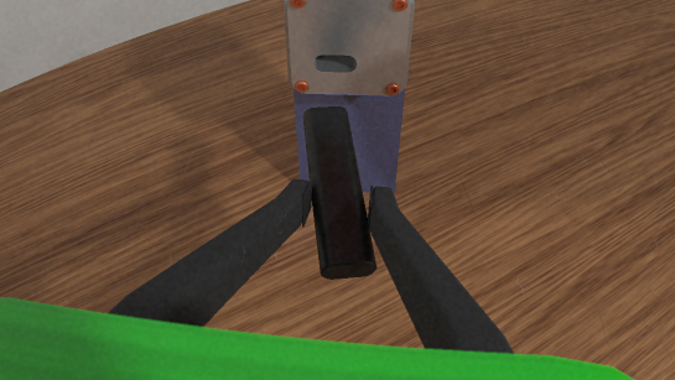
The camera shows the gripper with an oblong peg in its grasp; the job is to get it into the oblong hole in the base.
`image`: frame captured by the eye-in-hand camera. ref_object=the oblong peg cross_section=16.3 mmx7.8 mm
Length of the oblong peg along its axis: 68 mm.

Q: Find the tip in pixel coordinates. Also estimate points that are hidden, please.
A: (325, 114)
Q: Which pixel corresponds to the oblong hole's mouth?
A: (335, 63)
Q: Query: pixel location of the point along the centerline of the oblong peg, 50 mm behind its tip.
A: (341, 221)
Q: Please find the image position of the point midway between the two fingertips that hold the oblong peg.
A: (340, 196)
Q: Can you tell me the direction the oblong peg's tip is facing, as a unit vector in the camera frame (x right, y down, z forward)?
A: [-0.17, -0.78, 0.61]
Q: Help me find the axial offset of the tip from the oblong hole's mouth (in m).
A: 0.020 m
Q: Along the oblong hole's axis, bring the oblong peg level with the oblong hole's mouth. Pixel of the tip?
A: (329, 80)
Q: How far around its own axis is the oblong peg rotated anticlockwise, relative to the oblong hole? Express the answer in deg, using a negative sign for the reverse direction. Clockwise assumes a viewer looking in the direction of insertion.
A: -2
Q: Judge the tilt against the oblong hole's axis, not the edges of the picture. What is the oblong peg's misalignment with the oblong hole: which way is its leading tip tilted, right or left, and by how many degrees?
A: Left, 9 degrees
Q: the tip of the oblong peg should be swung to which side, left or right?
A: right
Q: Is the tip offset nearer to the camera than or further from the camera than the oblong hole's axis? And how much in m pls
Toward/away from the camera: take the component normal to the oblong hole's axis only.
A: Further, 0.008 m
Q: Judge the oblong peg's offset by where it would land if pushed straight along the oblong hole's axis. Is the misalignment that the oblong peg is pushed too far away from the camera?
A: Yes
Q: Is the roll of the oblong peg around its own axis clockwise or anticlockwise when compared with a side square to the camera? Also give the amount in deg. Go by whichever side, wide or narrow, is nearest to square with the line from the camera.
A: Clockwise, 7°
